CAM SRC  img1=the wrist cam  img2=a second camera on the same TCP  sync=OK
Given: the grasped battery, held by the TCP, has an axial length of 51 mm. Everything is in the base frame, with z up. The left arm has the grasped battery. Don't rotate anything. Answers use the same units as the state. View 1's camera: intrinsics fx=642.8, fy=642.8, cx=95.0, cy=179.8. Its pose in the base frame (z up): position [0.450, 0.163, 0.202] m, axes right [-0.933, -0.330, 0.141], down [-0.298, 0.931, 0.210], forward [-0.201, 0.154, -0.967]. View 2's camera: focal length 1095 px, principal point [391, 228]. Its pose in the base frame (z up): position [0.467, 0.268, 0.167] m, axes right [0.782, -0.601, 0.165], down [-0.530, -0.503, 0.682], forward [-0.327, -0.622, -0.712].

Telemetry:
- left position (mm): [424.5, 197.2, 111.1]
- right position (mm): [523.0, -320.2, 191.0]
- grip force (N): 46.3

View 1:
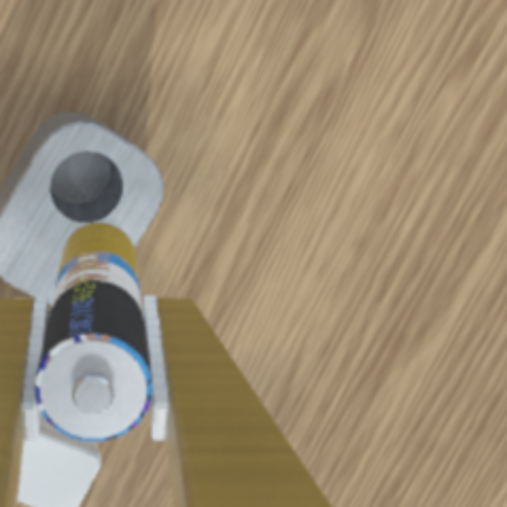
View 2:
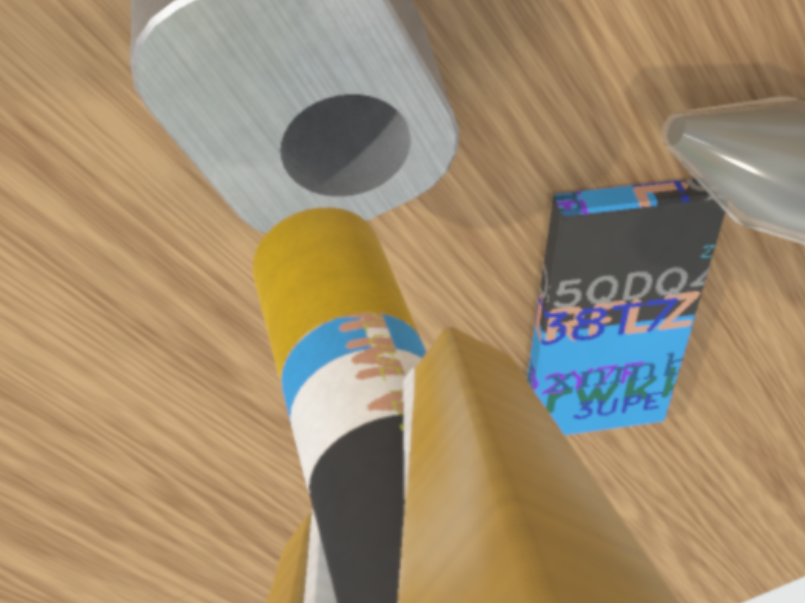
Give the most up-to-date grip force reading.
46.3 N
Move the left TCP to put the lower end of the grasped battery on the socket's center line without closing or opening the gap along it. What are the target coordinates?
[426.5, 189.1, 111.1]
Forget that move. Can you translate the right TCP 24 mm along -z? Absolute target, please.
[523.0, -320.2, 167.0]
